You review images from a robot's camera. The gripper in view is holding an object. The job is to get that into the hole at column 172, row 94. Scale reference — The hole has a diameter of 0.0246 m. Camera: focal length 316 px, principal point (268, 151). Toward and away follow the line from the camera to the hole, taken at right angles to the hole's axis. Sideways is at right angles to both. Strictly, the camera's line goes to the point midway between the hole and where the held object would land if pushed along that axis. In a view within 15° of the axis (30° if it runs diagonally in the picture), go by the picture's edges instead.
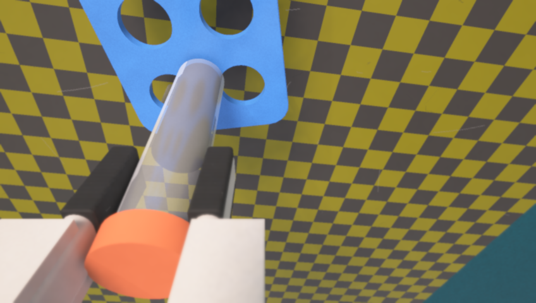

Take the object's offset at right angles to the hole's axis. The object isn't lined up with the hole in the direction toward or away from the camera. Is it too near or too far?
Too near
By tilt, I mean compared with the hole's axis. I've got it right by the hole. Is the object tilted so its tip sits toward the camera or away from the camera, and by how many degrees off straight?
Tip away from the camera, 2°
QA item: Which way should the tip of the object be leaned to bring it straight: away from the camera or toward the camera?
The tip should be leaned 2° toward the camera.
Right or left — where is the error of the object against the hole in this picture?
Right
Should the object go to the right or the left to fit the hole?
It should go to the left.
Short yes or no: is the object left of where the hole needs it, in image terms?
No
